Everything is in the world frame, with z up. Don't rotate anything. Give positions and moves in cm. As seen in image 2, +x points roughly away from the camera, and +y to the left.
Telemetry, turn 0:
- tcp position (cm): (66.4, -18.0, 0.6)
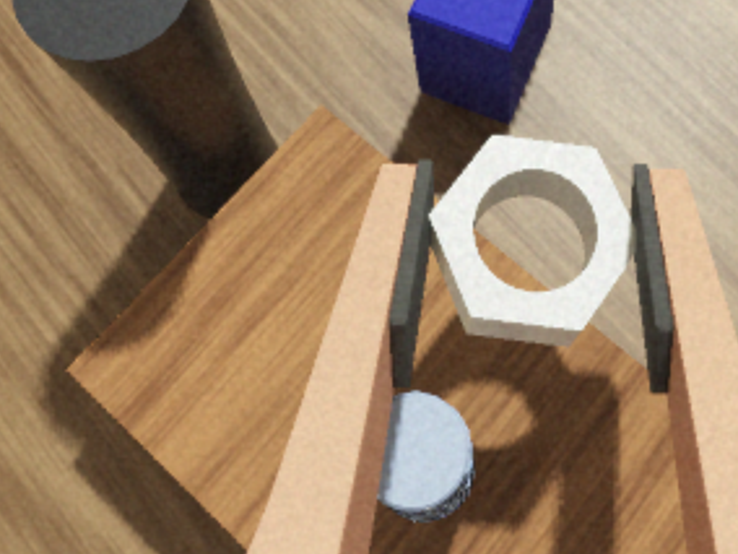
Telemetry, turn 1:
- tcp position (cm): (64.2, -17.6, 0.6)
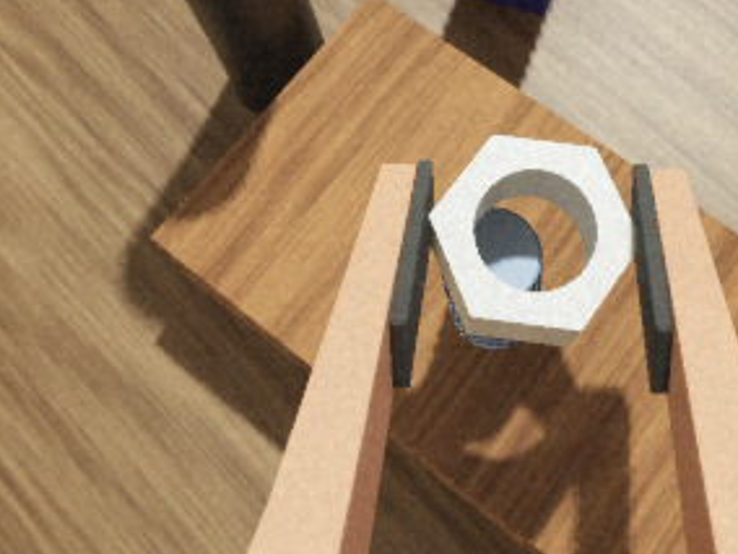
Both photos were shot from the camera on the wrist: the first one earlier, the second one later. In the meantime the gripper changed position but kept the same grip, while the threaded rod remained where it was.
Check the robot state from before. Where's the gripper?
(64.2, -17.6, 0.6)
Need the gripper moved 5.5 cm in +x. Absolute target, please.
(69.7, -17.6, 0.6)
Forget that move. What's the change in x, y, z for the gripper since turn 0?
(-2.2, 0.4, 0.0)
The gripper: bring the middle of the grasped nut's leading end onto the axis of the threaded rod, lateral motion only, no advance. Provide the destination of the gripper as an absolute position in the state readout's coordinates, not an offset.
(64.2, -17.2, 0.6)
